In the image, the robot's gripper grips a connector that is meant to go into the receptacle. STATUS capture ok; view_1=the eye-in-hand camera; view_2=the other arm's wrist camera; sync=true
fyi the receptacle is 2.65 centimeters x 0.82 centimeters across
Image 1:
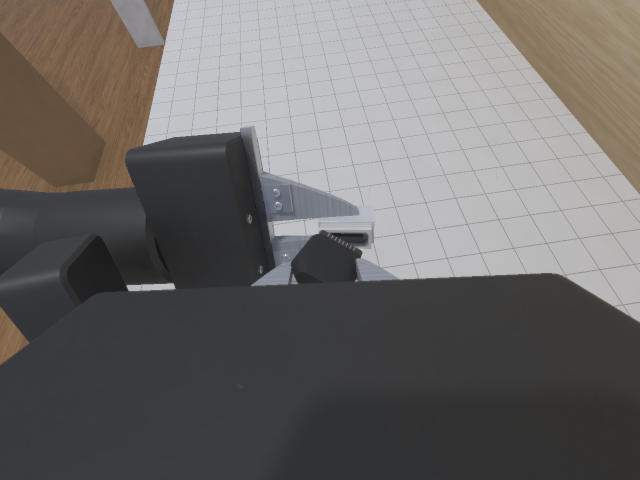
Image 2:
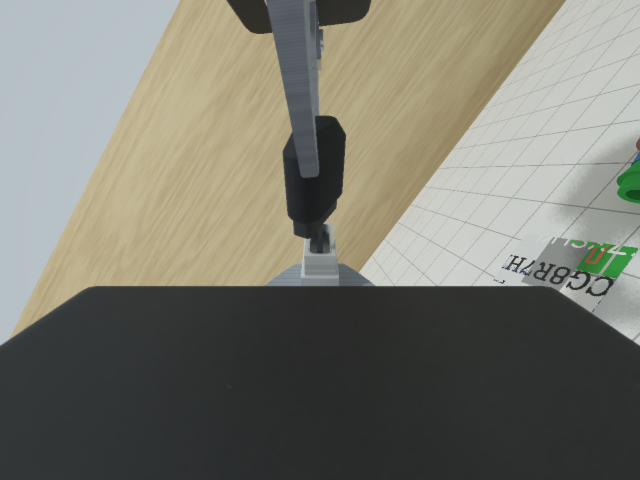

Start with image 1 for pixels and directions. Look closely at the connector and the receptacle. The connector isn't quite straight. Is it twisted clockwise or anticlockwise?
clockwise
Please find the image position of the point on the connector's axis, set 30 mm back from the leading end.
x=321, y=276
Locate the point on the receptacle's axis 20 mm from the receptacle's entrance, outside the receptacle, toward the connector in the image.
x=341, y=257
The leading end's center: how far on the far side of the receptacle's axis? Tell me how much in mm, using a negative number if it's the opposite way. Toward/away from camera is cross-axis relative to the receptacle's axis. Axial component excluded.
-1
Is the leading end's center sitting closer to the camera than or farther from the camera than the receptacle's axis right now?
closer
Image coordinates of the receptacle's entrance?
x=344, y=239
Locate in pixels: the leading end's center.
x=339, y=245
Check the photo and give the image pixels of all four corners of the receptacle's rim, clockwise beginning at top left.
x=321, y=233, x=368, y=233, x=368, y=245, x=322, y=245
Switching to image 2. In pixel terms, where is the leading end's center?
x=316, y=219
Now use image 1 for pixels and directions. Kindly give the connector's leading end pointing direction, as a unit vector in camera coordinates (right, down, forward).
[0.34, -0.47, 0.81]
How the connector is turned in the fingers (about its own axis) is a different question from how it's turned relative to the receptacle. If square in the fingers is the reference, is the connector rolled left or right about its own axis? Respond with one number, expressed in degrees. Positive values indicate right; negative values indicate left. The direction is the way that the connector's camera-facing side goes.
24
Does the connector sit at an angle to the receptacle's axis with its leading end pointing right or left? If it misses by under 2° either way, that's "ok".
right
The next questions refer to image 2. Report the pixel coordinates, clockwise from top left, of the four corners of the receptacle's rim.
x=311, y=224, x=328, y=224, x=330, y=253, x=309, y=253
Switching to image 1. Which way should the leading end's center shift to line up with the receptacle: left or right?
right
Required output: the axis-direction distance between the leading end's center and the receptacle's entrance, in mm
9 mm
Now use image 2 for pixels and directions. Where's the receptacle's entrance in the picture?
x=320, y=237
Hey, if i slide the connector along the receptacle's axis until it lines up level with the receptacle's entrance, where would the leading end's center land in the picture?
x=316, y=239
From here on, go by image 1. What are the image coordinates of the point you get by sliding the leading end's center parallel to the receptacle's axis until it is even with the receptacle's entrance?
x=341, y=237
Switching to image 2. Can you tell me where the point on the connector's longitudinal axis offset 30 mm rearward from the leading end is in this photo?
x=316, y=146
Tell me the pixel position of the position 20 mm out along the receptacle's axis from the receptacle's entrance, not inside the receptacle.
x=320, y=192
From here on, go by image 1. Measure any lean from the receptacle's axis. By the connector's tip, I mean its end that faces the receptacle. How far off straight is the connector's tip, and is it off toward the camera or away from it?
3°, toward the camera
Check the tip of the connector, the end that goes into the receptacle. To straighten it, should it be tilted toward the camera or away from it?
Away from it
